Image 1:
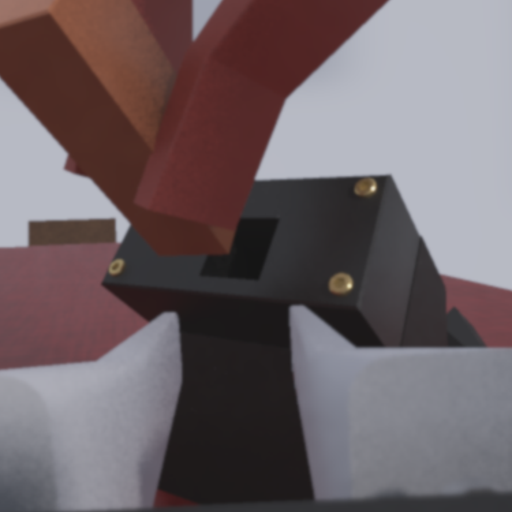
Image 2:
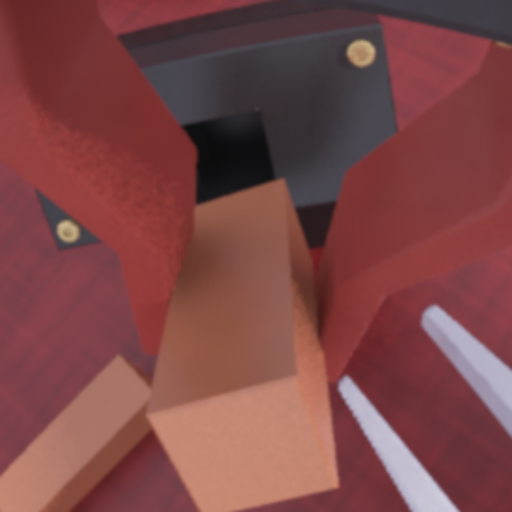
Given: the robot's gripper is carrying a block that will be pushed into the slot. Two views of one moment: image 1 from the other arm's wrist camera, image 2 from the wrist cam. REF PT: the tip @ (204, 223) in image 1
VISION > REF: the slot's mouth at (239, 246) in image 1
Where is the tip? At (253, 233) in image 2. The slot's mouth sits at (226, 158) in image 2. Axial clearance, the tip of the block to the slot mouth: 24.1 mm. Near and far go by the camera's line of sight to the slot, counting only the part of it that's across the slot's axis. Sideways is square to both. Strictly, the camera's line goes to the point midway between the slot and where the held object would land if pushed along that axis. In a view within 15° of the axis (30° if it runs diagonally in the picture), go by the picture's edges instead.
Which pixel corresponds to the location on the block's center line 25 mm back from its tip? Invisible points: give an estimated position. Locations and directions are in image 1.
(152, 153)
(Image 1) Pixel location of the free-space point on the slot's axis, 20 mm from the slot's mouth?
(203, 205)
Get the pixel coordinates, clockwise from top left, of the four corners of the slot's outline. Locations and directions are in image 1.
(222, 217), (280, 217), (258, 280), (198, 275)
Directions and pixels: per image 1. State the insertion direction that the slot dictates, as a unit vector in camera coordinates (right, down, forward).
[0.46, 0.60, 0.65]
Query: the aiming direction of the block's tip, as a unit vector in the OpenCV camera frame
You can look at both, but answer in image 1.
[0.40, 0.62, 0.67]
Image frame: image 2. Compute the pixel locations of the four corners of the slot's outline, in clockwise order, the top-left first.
(172, 126), (260, 109), (278, 190), (194, 205)
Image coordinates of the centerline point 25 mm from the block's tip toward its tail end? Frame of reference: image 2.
(251, 294)
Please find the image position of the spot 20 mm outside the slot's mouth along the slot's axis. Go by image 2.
(215, 194)
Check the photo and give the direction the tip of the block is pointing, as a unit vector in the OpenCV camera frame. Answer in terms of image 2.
[0.02, -0.60, 0.80]
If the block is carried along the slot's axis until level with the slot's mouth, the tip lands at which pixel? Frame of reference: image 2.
(260, 186)
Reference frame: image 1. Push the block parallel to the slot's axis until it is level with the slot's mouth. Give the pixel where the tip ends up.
(249, 273)
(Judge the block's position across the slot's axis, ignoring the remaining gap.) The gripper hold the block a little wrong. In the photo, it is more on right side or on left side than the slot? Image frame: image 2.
Right side
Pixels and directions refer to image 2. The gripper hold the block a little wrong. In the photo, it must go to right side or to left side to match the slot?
Left side
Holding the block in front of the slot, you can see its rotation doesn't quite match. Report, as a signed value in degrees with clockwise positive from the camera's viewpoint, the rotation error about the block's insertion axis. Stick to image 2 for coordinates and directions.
-6.9 degrees
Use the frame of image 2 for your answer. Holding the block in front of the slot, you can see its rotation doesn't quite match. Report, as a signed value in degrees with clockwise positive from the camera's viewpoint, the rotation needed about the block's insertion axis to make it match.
+6.9 degrees
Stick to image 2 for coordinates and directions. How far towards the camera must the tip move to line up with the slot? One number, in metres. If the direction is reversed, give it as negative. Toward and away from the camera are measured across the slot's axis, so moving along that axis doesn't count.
0.0048
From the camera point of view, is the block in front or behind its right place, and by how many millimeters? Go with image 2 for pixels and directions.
Behind, 4.8 mm
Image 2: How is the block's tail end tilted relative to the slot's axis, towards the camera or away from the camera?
Towards
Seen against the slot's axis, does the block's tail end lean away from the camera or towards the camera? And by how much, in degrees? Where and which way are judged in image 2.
3.4° towards
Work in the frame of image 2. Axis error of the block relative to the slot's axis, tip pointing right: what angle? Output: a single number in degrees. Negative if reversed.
-2.6
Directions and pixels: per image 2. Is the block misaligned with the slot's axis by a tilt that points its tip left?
Yes
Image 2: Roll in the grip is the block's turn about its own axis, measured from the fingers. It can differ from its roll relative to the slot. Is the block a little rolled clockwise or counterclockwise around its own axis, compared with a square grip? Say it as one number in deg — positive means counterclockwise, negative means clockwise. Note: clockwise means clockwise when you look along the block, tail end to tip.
26.6
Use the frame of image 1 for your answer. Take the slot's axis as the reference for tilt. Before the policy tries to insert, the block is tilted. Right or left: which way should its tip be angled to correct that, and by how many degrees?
Right, 3.9 degrees
